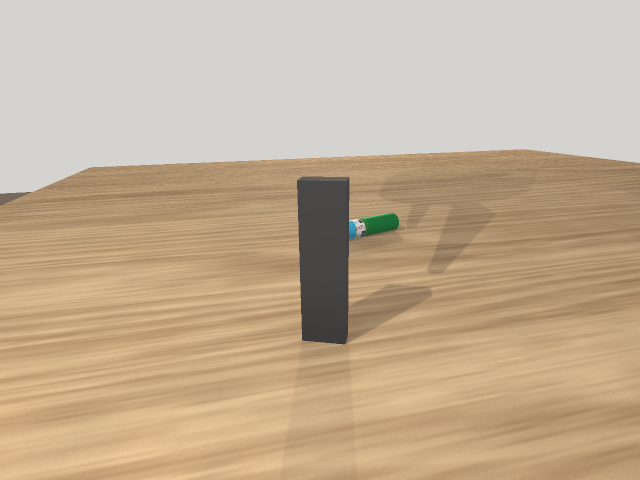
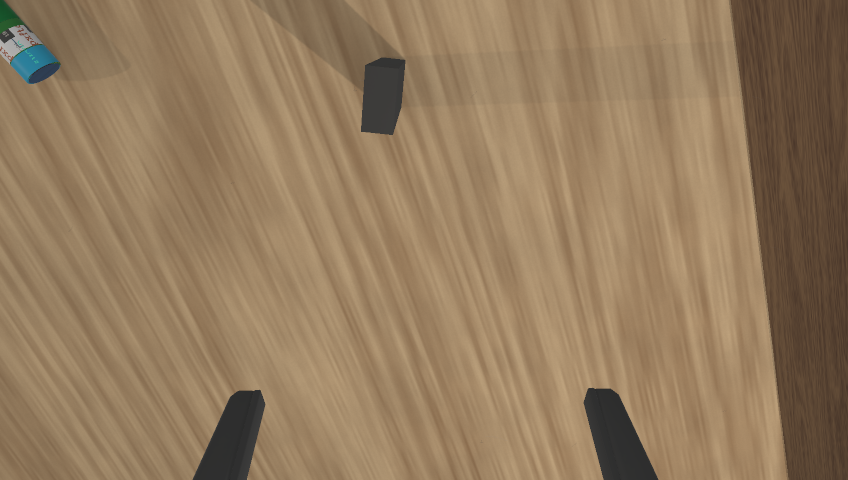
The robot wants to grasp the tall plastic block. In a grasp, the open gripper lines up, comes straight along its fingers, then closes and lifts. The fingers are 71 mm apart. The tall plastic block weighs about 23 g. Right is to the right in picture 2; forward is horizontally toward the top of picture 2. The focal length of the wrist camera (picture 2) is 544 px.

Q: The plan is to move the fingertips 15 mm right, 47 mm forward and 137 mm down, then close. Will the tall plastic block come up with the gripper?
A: No.
